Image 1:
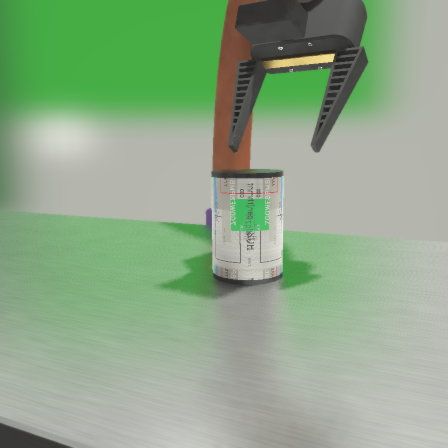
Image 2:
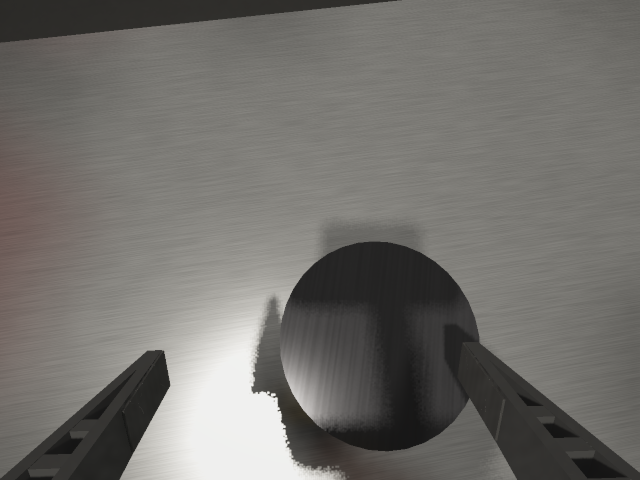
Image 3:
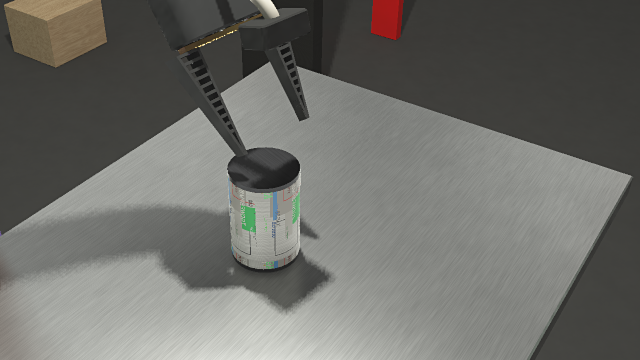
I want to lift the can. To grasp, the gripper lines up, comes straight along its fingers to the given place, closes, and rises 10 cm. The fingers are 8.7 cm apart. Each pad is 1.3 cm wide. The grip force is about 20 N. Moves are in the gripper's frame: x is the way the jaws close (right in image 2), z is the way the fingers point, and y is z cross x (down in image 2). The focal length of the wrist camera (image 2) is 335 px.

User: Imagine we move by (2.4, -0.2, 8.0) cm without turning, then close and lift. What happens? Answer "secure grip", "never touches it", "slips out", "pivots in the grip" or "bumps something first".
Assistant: secure grip
